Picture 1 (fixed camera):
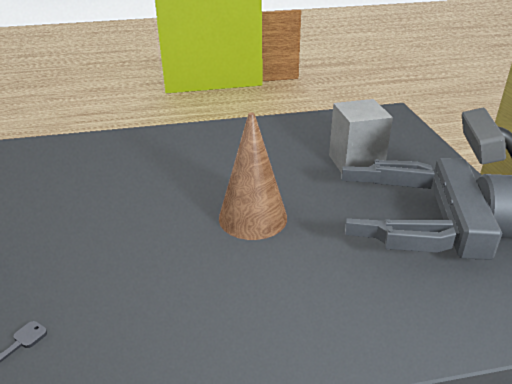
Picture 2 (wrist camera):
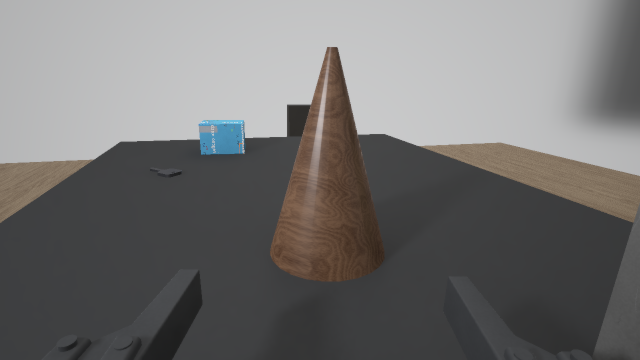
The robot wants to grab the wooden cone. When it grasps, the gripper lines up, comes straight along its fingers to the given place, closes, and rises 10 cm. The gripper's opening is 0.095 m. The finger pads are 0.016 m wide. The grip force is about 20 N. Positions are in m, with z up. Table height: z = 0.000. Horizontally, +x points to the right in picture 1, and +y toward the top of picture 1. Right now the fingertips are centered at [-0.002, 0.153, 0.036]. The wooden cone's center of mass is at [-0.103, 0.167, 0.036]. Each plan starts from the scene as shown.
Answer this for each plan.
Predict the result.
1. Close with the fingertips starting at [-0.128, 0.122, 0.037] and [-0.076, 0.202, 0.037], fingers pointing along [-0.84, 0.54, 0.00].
It's held firmly, and lifts cleanly.
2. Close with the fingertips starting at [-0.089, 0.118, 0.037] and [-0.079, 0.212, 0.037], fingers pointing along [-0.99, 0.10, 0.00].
It slips out of the fingers as they lift.
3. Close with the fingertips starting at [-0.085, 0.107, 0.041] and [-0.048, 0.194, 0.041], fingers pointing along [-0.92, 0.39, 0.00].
The fingers miss it, and close on air.
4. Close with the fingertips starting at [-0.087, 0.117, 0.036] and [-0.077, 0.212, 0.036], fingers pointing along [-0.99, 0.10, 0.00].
It slips out as the fingers close.
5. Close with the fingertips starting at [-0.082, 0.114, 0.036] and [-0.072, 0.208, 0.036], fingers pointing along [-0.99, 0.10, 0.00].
A finger catches its edge, and pushes it aside.
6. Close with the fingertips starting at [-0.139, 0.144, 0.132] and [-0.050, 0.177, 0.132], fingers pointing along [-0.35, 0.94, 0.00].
The fingers miss it, and close on air.
